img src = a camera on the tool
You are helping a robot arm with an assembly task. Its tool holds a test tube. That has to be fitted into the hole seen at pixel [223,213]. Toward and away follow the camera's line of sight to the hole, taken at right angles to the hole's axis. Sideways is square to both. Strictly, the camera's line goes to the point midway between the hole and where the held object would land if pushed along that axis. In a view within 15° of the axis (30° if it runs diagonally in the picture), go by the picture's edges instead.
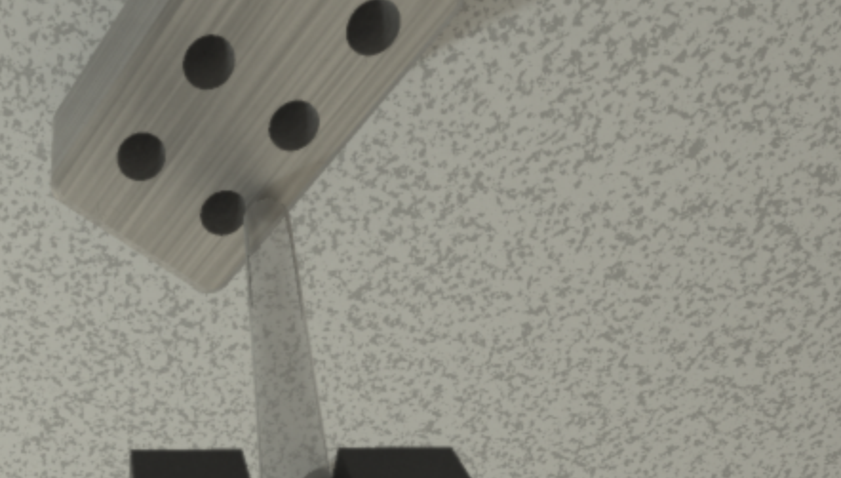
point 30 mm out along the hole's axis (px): x=252, y=281
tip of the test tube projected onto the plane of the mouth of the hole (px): x=262, y=211
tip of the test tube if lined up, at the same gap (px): x=227, y=220
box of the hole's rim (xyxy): [200, 190, 247, 235]

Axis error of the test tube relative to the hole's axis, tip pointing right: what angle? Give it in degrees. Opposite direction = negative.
+9

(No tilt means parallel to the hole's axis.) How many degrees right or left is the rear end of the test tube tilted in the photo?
9° left.

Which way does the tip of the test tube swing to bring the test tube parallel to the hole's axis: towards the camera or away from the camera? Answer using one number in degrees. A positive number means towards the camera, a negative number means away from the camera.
0
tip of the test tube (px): x=266, y=218

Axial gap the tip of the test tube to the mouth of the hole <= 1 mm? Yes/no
no
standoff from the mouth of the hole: 3.8 mm
